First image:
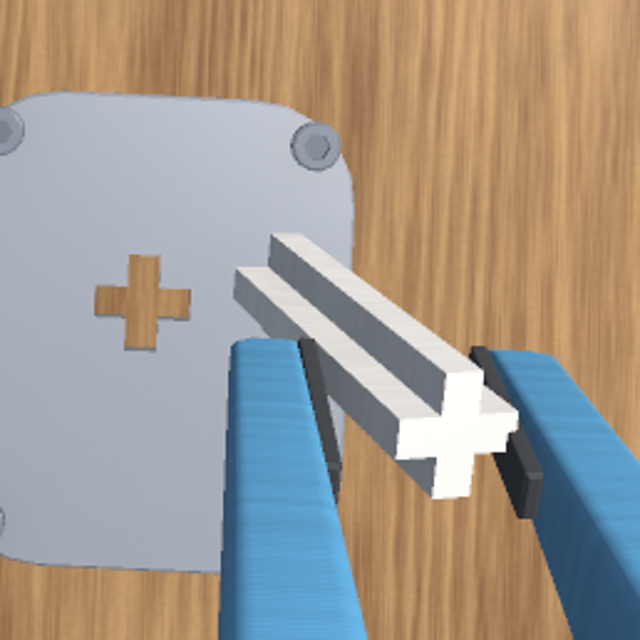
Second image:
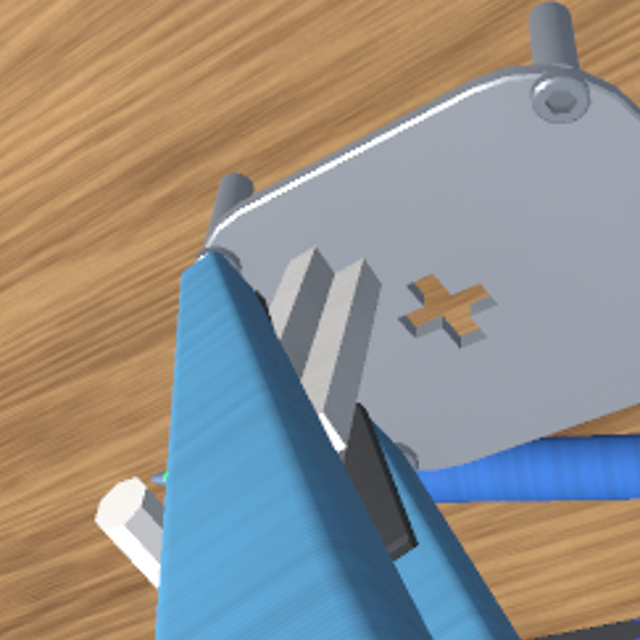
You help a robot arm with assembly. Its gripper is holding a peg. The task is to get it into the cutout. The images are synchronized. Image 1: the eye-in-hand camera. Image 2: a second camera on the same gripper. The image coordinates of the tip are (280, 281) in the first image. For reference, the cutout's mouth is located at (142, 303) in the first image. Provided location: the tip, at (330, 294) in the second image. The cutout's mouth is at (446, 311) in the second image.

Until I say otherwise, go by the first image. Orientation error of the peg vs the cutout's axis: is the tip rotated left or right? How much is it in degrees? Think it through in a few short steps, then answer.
Tip at (280, 281)
30 mm back along its center line: (400, 385)
If it were straight, that would be at (315, 334)
The difference has a component of 87.6 px right
At about 10.34 px/mm, that's 87.6 / 10.34 = 8.5 mm
Its rear end leans asin(8.5 / 30) = 16° that way, so its tip points left
=> left, 16°

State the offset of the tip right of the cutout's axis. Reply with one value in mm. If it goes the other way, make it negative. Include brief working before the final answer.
Tip at (280, 281), cutout at (142, 303)
Gap along the axis ≈ 10.2 mm
Pushed straight in, it lands at (272, 267)
Its miss has a component of 129.7 px right
Scale that way ≈ 7.84 px/mm
Offset = 129.7 / 7.84 = 16.5 mm
=> 16.5

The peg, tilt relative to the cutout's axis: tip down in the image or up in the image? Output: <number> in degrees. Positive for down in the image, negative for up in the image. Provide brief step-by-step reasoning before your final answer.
Tip at (280, 281)
30 mm back along its center line: (400, 385)
If it were straight, that would be at (315, 334)
The difference has a component of 54.7 px down in the image
At about 10.34 px/mm, that's 54.7 / 10.34 = 5.3 mm
Its rear end leans asin(5.3 / 30) = 10° that way, so its tip points up in the image
=> -10

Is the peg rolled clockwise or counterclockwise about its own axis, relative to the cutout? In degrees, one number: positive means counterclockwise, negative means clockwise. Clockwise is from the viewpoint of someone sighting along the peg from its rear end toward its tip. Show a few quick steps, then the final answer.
Across its tip, its midline runs from (276, 328) to (285, 233)
Matched to the cutout, that would run from (276, 328) to (285, 233)
So it's rolled about 0°
=> 0

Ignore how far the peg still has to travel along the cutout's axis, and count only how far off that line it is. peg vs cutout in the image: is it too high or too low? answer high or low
high

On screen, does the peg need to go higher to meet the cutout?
No
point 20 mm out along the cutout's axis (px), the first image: (142, 336)
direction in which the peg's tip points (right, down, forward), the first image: [-0.29, -0.16, 0.94]
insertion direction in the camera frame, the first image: [0.00, 0.01, 1.00]
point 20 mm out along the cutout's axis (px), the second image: (446, 427)
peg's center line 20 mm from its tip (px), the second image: (309, 362)
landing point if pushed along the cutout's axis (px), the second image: (337, 241)

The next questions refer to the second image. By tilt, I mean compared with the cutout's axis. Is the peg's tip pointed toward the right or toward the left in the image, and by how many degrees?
Toward the right, 3°

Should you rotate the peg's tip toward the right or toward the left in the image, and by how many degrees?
Toward the left, 3°

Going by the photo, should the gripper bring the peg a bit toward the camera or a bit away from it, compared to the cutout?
A bit away from the camera, 9.8 mm.

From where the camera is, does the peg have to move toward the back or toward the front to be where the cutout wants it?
back
